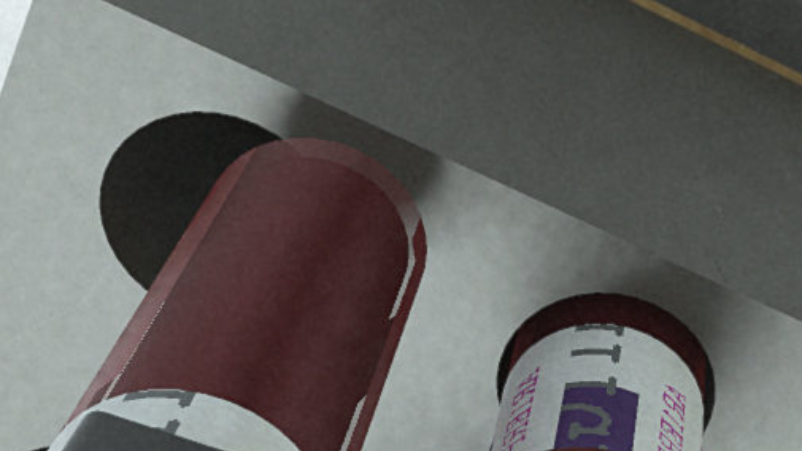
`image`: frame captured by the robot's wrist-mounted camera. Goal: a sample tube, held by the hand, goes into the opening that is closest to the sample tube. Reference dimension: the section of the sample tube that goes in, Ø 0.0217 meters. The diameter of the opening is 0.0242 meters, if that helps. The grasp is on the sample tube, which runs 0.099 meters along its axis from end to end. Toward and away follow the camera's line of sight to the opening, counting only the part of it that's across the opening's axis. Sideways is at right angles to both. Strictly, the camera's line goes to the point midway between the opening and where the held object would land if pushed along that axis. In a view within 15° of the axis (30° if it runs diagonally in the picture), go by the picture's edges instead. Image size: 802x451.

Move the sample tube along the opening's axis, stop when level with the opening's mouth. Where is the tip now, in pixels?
[341, 187]

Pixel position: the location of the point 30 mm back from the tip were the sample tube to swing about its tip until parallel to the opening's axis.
[245, 388]

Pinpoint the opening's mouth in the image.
[217, 219]

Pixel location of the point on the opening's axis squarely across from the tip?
[186, 269]

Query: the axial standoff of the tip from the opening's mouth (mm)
12 mm

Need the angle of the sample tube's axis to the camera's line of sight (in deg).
28 deg

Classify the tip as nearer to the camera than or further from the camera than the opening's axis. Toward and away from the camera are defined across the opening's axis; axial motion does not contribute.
Nearer

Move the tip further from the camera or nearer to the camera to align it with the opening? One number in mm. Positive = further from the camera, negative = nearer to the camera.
10

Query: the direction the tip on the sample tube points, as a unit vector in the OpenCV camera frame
[-0.02, -0.49, 0.87]

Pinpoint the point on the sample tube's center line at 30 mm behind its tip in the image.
[245, 388]
